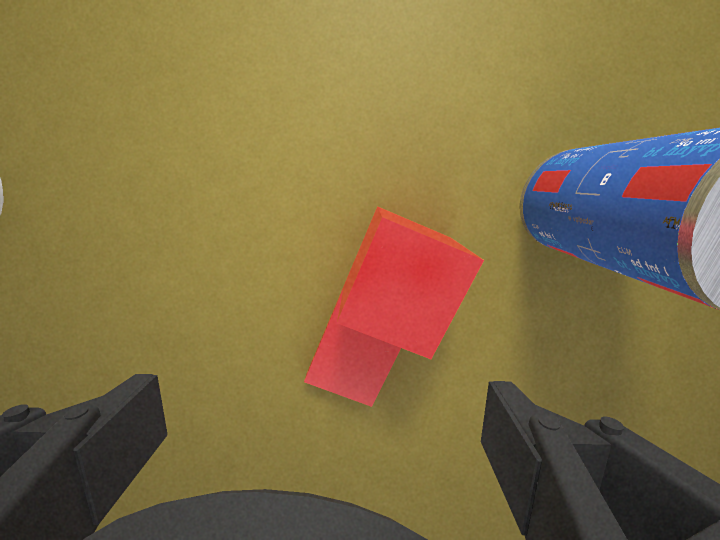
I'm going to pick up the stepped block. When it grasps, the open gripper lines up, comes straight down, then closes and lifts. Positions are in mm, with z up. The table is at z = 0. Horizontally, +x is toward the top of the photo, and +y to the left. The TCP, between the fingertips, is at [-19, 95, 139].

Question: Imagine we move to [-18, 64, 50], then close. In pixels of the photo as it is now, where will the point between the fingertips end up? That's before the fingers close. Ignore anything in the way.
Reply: [395, 302]

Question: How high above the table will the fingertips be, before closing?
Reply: 50 mm

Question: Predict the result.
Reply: It's held firmly, and lifts cleanly.

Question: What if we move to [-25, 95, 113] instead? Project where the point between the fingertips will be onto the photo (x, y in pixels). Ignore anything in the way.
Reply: [331, 375]

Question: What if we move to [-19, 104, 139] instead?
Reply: [295, 408]

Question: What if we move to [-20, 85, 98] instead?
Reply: [358, 346]

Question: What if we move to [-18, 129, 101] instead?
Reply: [255, 344]

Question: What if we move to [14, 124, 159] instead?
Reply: [186, 342]

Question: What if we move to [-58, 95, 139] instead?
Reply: [326, 503]

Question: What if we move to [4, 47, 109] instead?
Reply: [454, 305]
